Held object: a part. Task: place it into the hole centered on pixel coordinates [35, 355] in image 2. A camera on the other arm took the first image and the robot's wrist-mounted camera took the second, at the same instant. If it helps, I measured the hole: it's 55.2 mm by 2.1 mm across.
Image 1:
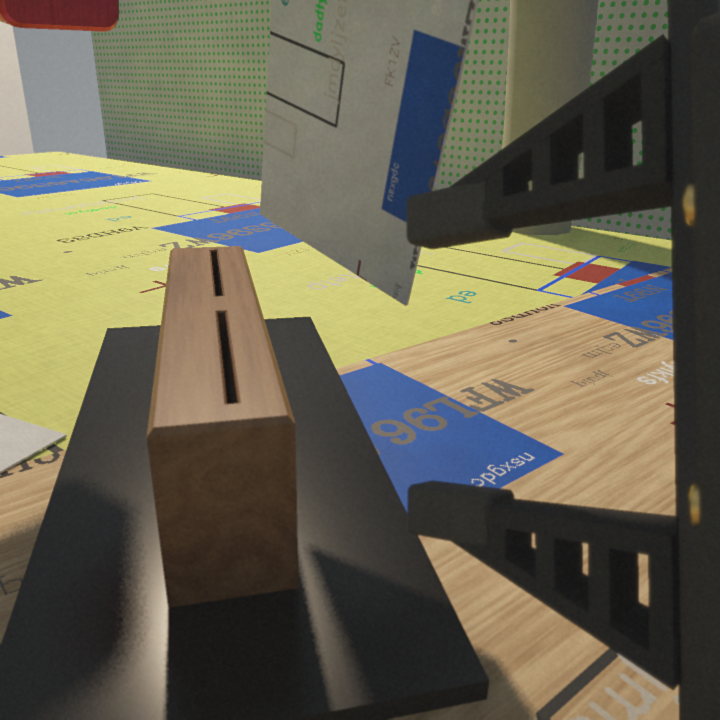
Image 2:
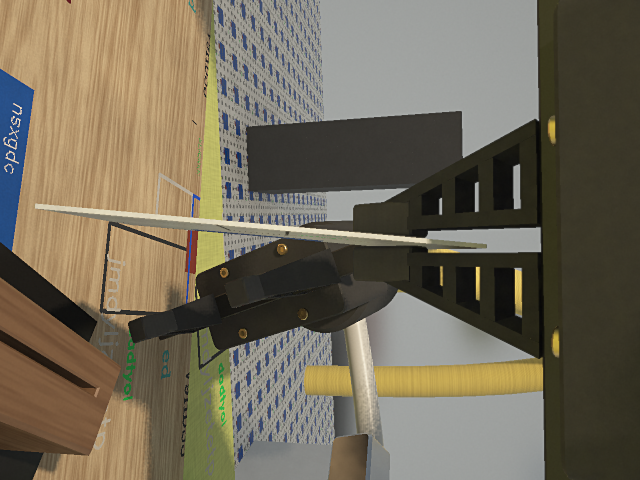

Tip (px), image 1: [328, 256]
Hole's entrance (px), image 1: [225, 349]
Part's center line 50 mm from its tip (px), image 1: [356, 49]
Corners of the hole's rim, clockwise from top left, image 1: [217, 311], [225, 311], [238, 401], [226, 402]
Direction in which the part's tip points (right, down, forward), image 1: [-0.15, 0.78, 0.61]
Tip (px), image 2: [94, 216]
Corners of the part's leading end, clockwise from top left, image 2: [38, 204], [129, 221], [129, 224], [37, 209]
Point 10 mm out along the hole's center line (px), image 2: [71, 356]
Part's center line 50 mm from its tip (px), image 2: [300, 235]
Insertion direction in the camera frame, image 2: [-0.98, 0.02, 0.19]
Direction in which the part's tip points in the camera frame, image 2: [-0.99, -0.09, -0.08]
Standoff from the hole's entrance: 16.1 mm
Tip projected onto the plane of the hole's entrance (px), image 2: [36, 219]
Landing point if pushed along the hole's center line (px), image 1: [328, 315]
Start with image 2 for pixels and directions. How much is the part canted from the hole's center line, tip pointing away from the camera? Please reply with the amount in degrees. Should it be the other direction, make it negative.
-16
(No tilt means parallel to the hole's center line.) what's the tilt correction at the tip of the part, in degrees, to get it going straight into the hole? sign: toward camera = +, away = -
-16°
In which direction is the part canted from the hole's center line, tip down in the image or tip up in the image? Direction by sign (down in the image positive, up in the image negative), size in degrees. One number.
-5
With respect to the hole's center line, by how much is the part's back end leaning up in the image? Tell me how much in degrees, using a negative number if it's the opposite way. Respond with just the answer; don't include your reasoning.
-5
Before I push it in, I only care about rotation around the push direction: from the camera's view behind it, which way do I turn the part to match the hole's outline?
Clockwise
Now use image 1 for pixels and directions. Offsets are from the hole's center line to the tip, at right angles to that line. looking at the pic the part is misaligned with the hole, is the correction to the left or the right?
to the left
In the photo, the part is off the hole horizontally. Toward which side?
The right side
